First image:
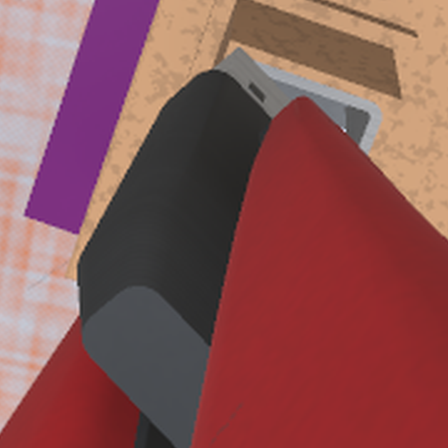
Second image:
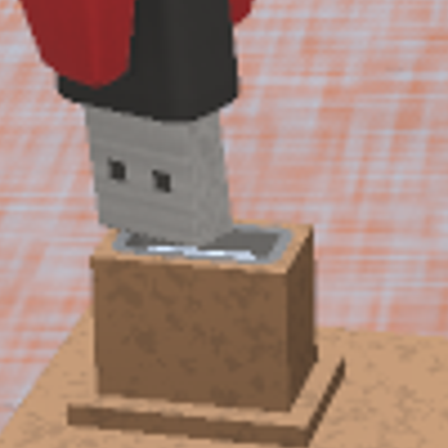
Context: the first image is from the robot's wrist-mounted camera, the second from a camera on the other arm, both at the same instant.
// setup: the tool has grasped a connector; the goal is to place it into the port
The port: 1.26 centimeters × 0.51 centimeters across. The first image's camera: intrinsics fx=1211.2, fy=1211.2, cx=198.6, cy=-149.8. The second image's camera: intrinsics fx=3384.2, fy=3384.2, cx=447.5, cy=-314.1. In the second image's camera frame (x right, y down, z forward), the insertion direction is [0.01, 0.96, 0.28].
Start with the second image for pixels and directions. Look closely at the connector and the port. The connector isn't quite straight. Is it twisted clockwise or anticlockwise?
clockwise
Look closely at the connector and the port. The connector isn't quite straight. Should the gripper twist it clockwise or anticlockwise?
anticlockwise
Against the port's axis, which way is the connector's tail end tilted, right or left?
left
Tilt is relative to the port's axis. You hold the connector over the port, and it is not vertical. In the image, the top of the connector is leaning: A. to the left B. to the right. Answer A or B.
A
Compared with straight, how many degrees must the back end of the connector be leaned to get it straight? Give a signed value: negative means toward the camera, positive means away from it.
-3°
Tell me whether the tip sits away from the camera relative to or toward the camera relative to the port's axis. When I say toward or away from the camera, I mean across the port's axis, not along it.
away
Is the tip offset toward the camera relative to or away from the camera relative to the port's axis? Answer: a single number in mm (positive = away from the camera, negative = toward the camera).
+1.0
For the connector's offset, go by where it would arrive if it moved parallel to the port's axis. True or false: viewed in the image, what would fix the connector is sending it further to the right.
True
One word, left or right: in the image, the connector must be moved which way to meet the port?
right
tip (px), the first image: (266, 106)
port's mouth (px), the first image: (299, 114)
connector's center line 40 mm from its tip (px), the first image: (192, 339)
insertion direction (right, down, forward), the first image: [0.09, -0.21, 0.97]
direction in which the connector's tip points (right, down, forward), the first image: [0.17, -0.15, 0.97]
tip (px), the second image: (166, 229)
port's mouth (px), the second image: (203, 240)
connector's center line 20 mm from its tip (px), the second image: (137, 7)
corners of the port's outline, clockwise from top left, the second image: (140, 221), (282, 233), (266, 259), (122, 247)
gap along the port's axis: 0.7 mm
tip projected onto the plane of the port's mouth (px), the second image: (166, 237)
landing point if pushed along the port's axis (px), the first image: (266, 103)
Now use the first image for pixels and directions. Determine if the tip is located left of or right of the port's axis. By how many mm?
left, 3.1 mm
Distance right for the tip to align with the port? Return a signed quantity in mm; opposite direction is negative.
+3.1
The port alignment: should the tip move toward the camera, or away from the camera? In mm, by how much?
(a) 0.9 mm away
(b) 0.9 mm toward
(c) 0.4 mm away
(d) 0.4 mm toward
a
